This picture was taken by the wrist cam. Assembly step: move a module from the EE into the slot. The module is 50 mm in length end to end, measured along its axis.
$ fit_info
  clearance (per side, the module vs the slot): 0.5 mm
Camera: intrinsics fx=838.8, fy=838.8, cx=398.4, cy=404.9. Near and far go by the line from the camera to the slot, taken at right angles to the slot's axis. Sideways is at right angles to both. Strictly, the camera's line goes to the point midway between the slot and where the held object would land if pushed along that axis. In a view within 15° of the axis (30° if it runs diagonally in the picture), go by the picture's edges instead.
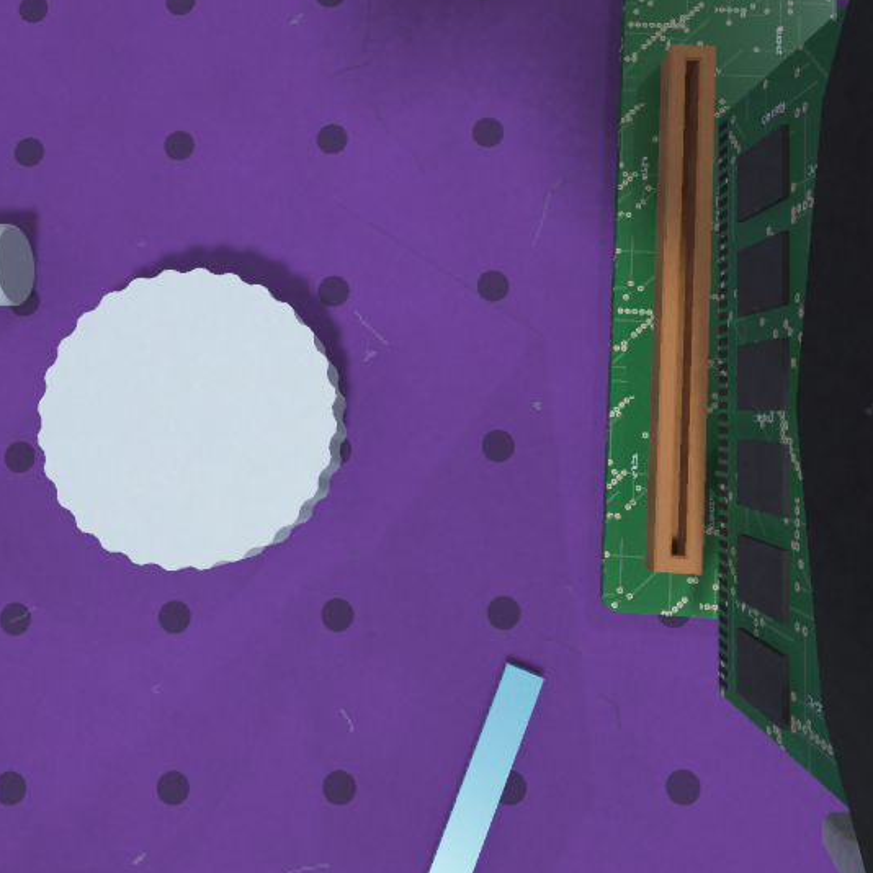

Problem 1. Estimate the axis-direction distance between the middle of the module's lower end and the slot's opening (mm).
17 mm

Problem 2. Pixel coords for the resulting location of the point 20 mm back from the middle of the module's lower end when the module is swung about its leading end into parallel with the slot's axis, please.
(770, 389)

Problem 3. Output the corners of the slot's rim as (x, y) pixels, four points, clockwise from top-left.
(686, 66), (700, 66), (686, 548), (672, 547)

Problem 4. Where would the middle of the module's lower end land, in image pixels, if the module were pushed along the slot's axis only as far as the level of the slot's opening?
(692, 415)

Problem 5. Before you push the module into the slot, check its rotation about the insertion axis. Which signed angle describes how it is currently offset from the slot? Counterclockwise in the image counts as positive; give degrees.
+3.5°

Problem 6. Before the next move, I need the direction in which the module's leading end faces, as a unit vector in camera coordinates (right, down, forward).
[0.00, 0.00, 1.00]

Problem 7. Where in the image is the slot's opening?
(686, 299)

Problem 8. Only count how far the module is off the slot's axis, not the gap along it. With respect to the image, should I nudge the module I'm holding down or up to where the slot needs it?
up

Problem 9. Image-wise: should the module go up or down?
Up

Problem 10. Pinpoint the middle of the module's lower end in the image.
(722, 405)

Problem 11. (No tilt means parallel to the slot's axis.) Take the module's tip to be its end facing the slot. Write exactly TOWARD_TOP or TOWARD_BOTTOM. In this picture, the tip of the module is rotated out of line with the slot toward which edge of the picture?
TOWARD_TOP

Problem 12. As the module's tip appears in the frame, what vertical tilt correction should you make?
Tip tilted down

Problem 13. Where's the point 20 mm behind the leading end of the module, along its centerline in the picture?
(779, 405)

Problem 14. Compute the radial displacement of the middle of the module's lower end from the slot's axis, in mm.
21 mm
